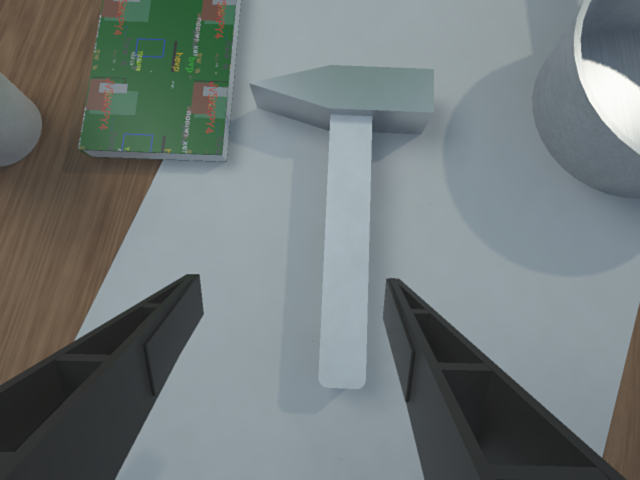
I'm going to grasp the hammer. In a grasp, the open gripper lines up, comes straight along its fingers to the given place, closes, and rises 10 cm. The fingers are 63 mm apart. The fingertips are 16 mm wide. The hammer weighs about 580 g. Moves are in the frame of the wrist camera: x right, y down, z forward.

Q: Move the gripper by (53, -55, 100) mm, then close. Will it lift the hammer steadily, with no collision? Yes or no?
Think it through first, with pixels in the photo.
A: Open fingertips: (339, 182) and (441, 184)
Their height above the table: 8 mm
Way in: a finger hits the hammer at (338, 201).
Answer: No
